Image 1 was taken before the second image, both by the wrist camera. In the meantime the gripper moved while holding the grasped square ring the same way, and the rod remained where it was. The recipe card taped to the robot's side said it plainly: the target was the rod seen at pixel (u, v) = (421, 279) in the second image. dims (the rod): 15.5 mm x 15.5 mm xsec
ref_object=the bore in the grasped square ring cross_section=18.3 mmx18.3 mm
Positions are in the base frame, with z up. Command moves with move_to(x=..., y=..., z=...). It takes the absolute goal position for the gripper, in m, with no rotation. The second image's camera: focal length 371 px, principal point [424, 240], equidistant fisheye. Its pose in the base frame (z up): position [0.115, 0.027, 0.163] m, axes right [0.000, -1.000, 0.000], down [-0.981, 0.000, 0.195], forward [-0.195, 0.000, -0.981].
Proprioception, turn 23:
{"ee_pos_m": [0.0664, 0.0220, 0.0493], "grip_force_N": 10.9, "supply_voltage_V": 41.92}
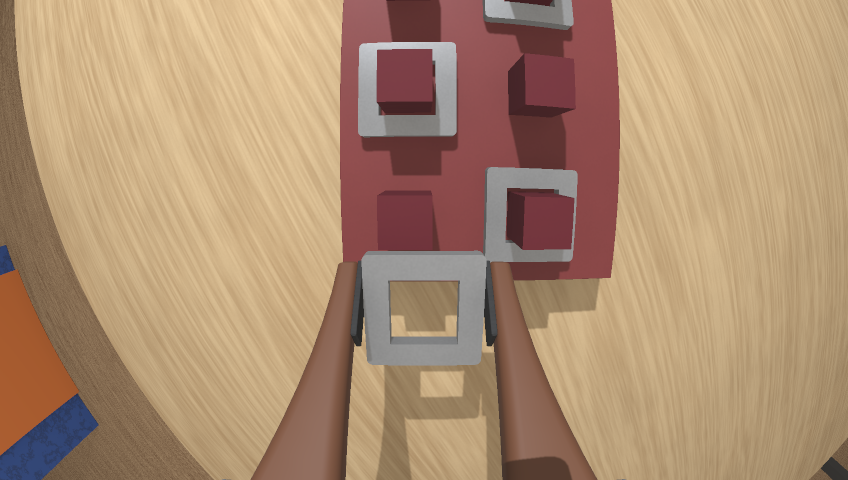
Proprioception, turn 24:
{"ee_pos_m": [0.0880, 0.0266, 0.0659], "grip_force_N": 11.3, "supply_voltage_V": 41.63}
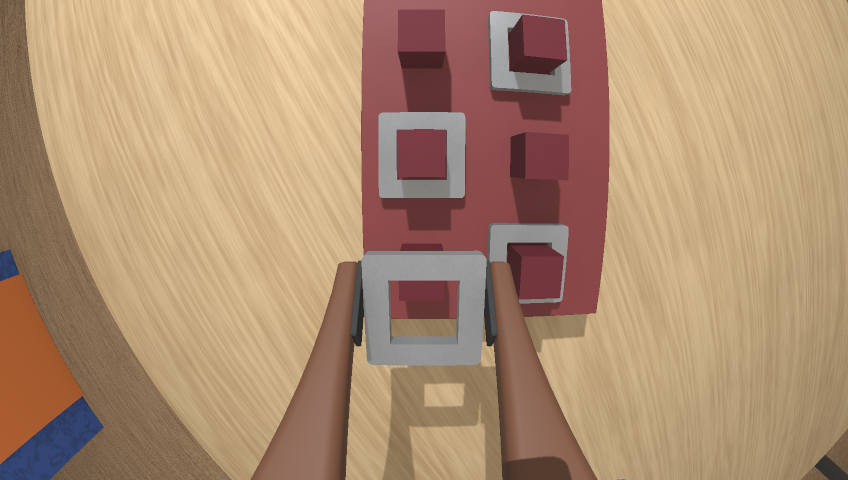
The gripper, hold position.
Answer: move_to(x=0.0880, y=0.0266, z=0.0659)
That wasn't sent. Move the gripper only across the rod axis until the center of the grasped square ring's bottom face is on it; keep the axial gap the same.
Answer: move_to(x=0.0884, y=0.0274, z=0.0659)
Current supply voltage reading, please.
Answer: 41.63 V
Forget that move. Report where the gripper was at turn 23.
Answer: [0.0664, 0.0220, 0.0493]
